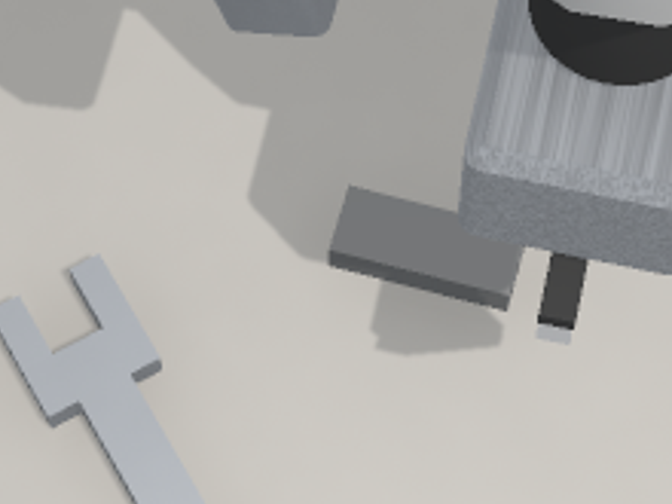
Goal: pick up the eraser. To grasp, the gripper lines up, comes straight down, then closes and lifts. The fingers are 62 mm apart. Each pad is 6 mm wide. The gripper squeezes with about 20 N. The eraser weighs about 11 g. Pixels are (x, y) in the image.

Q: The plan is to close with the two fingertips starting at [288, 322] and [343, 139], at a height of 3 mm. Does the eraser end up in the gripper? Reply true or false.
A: false
